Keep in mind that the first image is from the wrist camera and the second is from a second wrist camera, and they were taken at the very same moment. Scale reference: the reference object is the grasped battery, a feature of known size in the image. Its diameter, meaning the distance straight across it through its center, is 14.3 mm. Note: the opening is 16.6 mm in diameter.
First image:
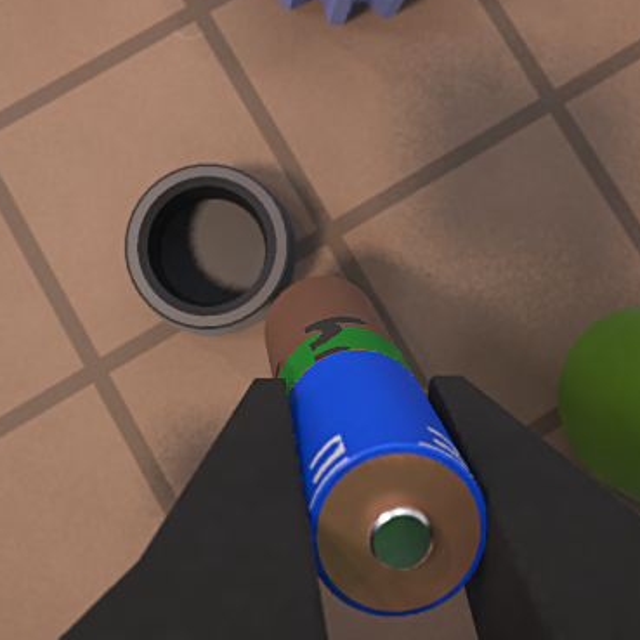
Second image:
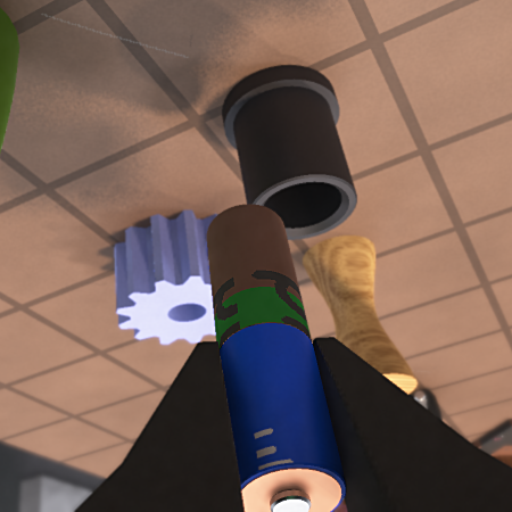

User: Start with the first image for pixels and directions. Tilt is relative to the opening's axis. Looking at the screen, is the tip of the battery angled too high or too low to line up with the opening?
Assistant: Too high
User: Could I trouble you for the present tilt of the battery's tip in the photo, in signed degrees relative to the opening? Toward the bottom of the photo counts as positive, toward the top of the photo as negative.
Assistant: -16°
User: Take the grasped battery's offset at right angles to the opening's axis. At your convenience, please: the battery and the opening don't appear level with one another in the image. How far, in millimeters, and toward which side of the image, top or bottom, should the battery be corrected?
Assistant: Toward the top, 11 mm
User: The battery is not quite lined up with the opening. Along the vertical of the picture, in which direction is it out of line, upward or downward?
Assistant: Downward
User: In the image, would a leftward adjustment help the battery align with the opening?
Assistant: Yes
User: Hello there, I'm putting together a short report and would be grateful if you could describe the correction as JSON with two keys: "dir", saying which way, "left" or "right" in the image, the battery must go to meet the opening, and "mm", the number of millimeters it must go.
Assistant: {"dir": "left", "mm": 15}
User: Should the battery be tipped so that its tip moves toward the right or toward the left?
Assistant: Its tip should move toward the right.
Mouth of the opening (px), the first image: (206, 245)
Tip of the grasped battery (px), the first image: (321, 331)
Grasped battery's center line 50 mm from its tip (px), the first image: (399, 533)
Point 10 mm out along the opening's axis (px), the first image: (203, 242)
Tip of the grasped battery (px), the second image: (245, 233)
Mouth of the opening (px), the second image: (303, 210)
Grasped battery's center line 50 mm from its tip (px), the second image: (289, 499)
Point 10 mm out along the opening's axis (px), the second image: (313, 251)
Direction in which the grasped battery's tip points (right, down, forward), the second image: [-0.06, -0.57, 0.82]
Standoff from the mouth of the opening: 12 mm
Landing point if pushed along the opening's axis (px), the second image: (236, 181)
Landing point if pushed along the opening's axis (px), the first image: (315, 327)
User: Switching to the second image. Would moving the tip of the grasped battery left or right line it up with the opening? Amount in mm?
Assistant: Right, 12 mm
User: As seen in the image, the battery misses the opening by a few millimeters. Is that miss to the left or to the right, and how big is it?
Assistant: To the left, 12 mm
